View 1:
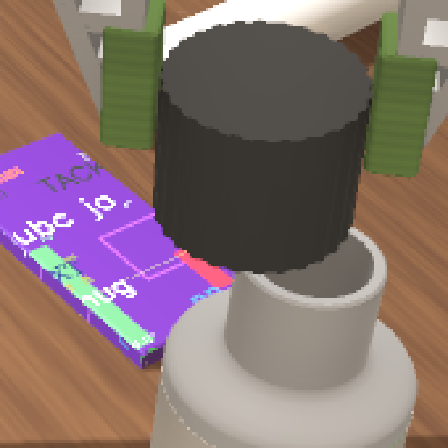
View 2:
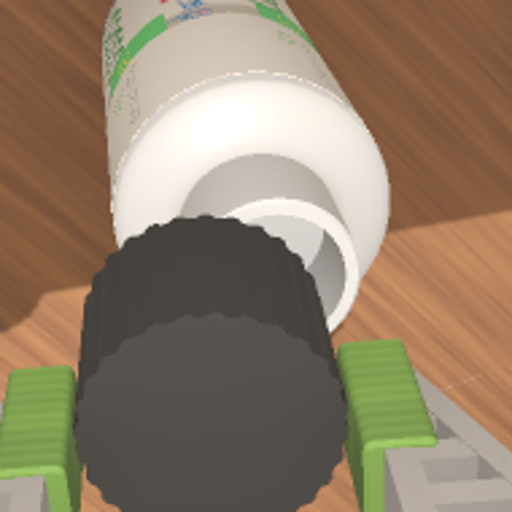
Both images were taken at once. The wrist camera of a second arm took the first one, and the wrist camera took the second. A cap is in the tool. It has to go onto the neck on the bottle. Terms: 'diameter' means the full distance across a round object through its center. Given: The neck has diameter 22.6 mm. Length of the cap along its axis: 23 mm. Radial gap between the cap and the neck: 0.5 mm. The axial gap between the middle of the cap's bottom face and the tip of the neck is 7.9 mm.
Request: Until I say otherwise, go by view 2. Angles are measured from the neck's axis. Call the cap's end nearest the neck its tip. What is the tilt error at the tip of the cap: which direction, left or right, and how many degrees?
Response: Right, 3°

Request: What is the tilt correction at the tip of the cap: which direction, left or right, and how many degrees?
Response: Left, 3°

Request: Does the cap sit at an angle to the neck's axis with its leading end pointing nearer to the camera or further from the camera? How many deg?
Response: 2° nearer

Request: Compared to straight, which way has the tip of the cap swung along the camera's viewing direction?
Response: Toward the camera
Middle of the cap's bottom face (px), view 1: (252, 208)
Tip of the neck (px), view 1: (312, 257)
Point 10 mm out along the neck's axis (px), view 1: (323, 204)
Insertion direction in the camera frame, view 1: [-0.08, 0.78, 0.62]
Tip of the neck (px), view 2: (274, 281)
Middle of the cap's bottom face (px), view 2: (202, 322)
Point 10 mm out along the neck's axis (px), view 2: (286, 317)
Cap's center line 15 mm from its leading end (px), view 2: (207, 390)
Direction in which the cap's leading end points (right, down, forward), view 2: [-0.01, -0.48, 0.88]
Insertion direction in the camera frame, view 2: [-0.06, -0.44, 0.89]
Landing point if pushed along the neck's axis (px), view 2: (196, 293)
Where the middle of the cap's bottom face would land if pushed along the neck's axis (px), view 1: (245, 250)
